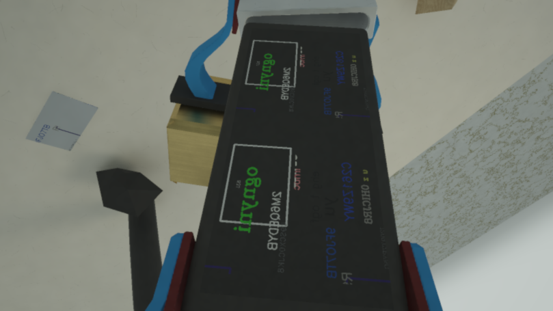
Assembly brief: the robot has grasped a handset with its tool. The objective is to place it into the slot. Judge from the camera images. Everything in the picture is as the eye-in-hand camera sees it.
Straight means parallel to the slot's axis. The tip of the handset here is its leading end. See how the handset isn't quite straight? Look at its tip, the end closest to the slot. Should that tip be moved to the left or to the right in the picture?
Left

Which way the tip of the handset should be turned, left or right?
It should be turned to the left.

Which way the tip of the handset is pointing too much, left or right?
It points too much to the right.

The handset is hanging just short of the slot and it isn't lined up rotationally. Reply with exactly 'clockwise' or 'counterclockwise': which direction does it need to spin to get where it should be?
counterclockwise

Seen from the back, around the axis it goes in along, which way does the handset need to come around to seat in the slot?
Counterclockwise

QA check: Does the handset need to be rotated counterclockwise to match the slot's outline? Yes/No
Yes

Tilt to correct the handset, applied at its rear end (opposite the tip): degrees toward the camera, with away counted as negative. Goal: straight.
3°
